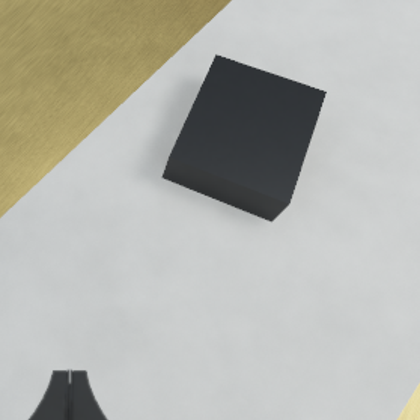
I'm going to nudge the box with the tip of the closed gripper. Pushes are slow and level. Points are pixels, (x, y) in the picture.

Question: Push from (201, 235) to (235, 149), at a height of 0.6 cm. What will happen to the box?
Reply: It slides along with almost no turn.
